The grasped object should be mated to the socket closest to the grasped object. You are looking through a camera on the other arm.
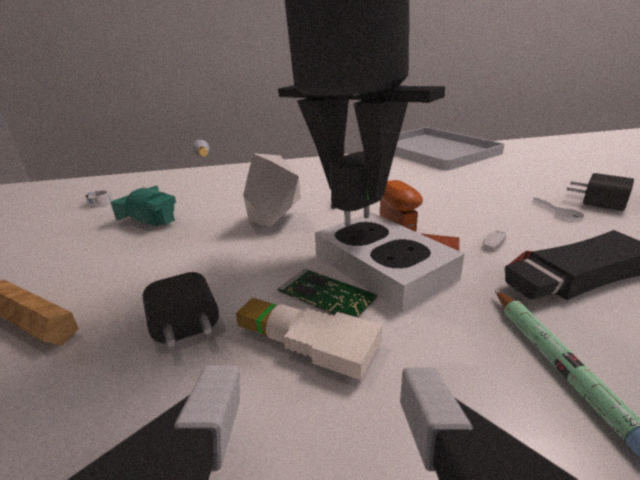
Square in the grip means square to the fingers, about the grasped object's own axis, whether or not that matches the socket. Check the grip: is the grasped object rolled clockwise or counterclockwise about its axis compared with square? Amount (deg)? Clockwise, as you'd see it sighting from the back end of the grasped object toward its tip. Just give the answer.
clockwise, 8.1°
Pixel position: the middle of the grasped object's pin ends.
(357, 221)
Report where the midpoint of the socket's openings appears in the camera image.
(361, 233)
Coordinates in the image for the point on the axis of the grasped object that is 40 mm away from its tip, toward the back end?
(356, 168)
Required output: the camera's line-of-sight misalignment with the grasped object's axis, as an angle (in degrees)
64.8°
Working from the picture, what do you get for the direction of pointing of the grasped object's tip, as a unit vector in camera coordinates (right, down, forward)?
[0.05, 0.88, 0.46]
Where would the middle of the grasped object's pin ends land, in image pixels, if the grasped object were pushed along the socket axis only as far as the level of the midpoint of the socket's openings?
(357, 231)
